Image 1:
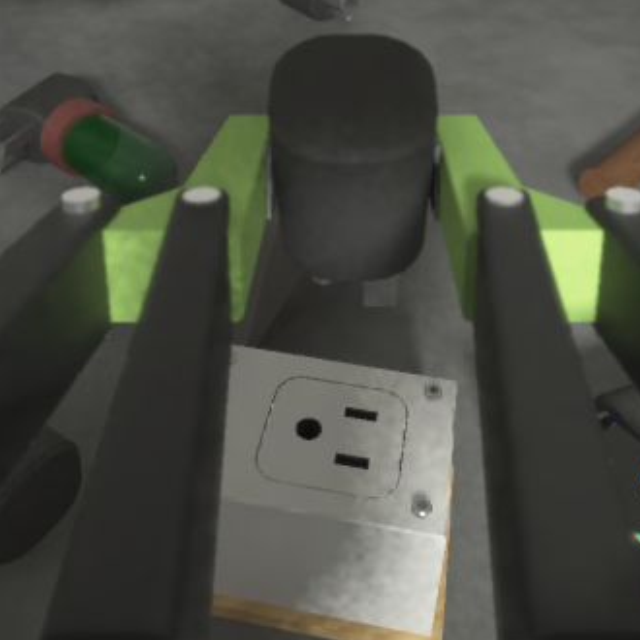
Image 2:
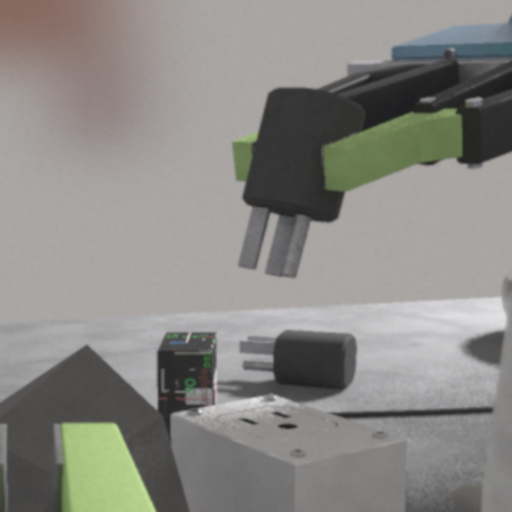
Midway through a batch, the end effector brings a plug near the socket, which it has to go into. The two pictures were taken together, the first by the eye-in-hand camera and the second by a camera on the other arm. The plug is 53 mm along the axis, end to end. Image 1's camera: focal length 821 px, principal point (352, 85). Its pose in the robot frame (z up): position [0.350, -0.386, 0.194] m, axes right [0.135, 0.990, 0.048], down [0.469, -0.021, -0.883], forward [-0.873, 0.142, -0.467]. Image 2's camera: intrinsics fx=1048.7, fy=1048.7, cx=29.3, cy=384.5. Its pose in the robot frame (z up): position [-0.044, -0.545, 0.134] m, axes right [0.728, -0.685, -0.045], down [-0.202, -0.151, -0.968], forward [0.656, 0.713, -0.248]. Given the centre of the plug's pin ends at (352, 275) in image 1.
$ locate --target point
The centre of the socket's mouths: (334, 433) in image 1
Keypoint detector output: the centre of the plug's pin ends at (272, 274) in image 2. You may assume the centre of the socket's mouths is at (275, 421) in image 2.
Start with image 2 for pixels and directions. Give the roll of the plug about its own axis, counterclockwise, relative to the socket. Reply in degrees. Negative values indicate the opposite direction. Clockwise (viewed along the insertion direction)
10

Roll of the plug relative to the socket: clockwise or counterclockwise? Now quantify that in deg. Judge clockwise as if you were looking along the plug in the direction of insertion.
10° counterclockwise

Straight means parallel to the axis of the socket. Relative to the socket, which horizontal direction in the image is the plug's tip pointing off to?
Left

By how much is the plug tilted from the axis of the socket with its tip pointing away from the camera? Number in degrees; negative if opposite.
-11

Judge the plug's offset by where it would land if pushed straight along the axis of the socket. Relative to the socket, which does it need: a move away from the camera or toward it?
toward

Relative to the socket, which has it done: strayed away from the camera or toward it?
away

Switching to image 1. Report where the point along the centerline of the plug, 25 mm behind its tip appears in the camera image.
(352, 199)

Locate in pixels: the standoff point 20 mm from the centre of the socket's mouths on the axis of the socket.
(337, 369)

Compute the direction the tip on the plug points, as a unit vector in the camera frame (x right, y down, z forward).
[0.00, 0.71, 0.71]

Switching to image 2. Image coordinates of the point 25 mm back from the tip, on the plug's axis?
(293, 192)

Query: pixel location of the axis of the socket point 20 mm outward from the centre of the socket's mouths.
(276, 359)

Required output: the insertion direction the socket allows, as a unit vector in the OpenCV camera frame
[0.04, 0.97, 0.25]

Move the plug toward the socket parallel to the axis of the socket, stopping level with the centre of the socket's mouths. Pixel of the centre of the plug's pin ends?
(271, 420)

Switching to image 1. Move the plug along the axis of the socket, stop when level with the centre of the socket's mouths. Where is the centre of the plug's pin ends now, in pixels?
(343, 434)

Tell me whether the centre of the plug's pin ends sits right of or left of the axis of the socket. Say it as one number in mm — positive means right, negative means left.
2.0

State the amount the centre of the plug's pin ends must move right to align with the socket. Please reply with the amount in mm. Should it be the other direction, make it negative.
-2.0
